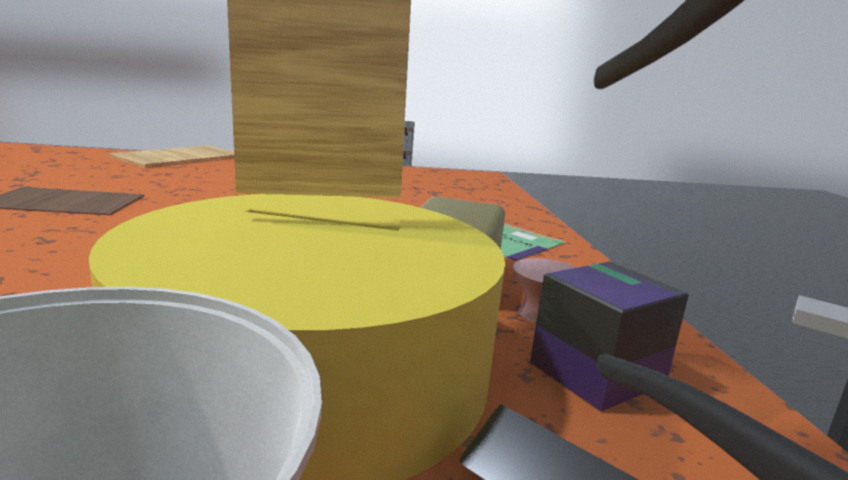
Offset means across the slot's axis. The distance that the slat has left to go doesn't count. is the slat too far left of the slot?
yes
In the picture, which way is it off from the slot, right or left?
left
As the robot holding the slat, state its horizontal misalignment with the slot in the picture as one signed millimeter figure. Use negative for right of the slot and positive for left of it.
+1 mm
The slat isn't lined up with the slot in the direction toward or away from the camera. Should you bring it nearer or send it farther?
Farther
